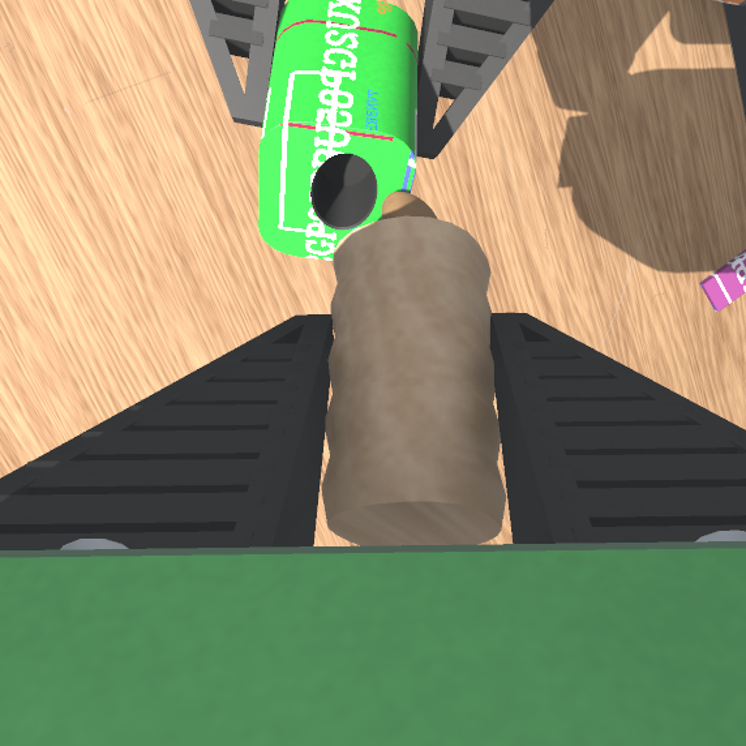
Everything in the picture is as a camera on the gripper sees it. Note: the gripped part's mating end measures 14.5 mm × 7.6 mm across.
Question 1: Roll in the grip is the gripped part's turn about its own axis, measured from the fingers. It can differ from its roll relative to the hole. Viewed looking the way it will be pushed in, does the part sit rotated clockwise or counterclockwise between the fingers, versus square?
counterclockwise
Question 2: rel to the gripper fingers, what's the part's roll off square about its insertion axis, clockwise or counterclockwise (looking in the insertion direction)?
counterclockwise
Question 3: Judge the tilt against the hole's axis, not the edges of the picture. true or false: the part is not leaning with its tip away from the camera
true
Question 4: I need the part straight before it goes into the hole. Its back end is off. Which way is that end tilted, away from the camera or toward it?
Away from the camera.
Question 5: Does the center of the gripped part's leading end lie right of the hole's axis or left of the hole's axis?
right
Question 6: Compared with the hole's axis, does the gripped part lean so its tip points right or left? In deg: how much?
left, 1°
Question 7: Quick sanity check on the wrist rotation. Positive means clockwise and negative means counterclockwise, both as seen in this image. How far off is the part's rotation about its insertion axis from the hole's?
-32°
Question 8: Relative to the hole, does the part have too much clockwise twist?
No.
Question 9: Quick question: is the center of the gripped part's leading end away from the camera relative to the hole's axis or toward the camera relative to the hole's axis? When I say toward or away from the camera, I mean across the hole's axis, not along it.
away
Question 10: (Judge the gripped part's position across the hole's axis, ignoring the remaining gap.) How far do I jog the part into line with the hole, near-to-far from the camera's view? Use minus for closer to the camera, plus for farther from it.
-3.7 mm
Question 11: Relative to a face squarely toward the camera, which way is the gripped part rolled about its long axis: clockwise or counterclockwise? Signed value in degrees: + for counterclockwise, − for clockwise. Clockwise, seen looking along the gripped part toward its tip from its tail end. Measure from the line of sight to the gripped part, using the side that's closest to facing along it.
+22
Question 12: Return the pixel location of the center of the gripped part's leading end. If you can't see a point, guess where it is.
(412, 220)
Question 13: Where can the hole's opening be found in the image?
(344, 194)
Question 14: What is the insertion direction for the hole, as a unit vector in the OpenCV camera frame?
[0.00, -0.86, 0.51]
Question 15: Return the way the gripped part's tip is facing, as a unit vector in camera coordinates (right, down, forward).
[-0.02, -0.88, 0.48]
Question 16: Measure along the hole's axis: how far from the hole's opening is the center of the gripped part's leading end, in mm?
1.0 mm
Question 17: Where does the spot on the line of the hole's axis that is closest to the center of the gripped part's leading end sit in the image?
(343, 199)
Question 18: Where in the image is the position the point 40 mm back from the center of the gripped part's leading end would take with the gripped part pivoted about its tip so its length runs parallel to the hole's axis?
(408, 475)
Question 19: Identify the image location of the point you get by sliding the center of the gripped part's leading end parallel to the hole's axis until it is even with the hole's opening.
(412, 214)
